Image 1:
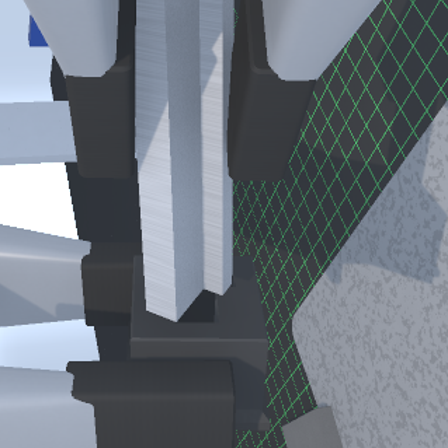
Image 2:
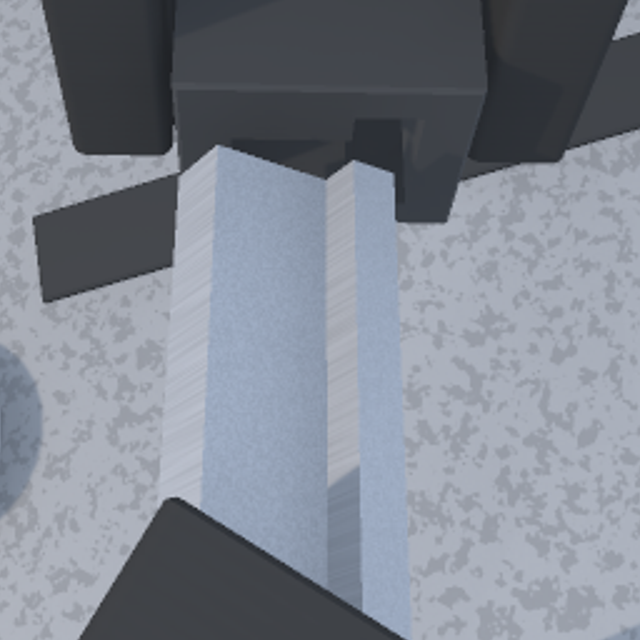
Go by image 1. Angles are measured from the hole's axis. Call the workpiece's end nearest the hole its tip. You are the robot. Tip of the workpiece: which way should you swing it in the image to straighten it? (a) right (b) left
b
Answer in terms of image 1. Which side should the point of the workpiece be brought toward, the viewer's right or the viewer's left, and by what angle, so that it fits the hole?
The viewer's left, 2°
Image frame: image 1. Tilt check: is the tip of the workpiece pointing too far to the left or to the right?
right
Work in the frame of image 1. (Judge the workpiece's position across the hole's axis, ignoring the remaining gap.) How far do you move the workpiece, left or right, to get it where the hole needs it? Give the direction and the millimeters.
3.0 mm right
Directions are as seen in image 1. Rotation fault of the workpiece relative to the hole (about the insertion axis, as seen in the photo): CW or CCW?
CW
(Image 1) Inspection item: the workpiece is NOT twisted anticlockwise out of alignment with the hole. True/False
True
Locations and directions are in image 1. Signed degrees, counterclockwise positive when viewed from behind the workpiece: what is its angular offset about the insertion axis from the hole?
-31
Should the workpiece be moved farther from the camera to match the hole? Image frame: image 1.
Yes
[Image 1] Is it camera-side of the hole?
Yes.
